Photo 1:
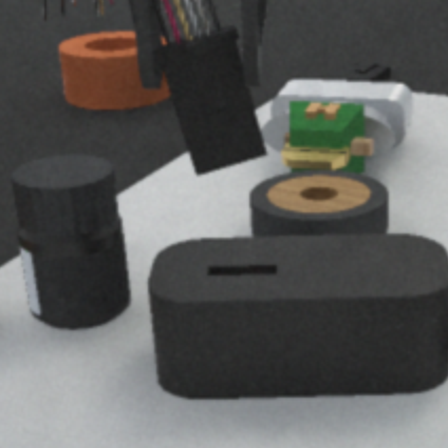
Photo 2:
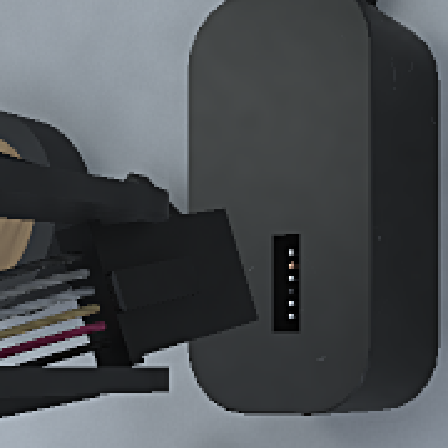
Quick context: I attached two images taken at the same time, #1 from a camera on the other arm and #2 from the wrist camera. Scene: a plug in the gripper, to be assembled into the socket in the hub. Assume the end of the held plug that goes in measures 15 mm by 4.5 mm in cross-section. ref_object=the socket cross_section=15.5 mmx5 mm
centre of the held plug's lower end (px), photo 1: (230, 163)
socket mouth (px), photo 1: (242, 270)
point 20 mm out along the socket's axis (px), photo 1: (237, 185)
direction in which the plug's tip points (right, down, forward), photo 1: [0.22, 0.85, 0.47]
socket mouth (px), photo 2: (285, 283)
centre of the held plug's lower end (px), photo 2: (229, 268)
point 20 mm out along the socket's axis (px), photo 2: (209, 273)
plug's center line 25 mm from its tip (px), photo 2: (99, 297)
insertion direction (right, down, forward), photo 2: [0.43, 0.00, 0.90]
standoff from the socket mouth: 28.5 mm
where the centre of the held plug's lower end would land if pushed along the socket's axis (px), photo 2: (338, 284)
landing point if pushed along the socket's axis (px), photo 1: (238, 288)

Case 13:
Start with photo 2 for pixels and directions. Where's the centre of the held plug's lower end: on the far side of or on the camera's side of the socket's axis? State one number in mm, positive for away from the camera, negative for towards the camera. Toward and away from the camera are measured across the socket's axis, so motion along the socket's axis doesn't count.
-9.4

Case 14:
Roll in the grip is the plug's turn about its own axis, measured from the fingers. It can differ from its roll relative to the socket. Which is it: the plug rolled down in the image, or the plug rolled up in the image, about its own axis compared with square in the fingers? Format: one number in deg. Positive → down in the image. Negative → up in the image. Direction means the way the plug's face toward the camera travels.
-12

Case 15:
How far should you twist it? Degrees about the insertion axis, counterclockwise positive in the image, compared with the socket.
-12

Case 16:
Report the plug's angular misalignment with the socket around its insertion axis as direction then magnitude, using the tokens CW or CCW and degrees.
CCW 12

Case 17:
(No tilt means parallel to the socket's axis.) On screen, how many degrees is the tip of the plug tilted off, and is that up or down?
12°, up

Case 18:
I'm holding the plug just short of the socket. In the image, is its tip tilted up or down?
Up

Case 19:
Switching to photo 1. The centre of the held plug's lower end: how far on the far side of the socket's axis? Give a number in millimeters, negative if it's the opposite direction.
-9.4
